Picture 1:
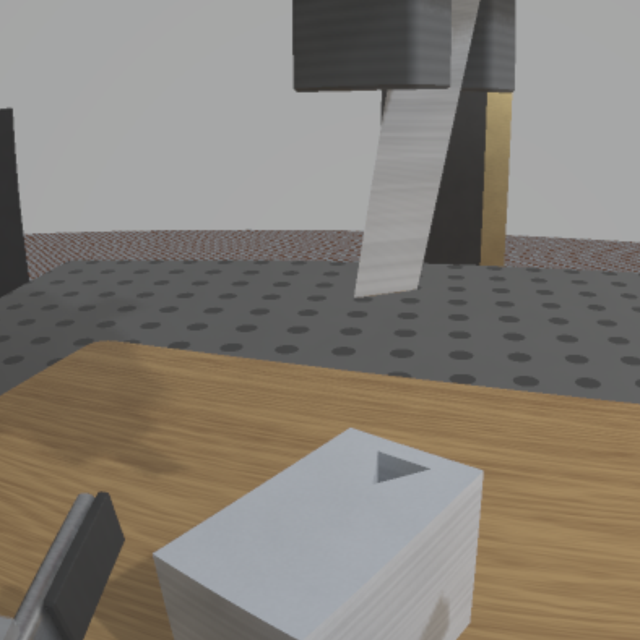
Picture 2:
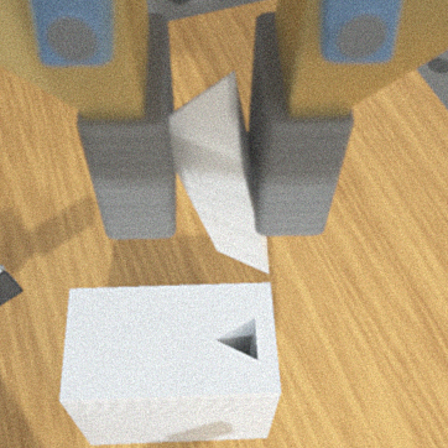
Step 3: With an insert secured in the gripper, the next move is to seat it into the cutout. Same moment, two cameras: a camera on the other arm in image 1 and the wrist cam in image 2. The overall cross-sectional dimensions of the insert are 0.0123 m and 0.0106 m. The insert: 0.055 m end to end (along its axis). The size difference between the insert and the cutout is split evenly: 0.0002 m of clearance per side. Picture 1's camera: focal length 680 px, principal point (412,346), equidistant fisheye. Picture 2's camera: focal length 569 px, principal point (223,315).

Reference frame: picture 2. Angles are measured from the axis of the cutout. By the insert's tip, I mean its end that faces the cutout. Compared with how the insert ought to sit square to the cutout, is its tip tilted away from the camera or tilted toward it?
Away from the camera
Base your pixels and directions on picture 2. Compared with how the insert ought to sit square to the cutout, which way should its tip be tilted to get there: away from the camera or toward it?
Toward it
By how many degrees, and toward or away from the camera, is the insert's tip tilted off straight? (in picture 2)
18 degrees, away from the camera.
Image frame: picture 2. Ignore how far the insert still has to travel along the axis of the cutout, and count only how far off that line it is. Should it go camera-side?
Yes.
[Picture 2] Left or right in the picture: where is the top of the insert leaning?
Left
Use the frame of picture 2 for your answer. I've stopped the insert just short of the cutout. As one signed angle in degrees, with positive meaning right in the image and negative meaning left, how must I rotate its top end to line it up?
7°
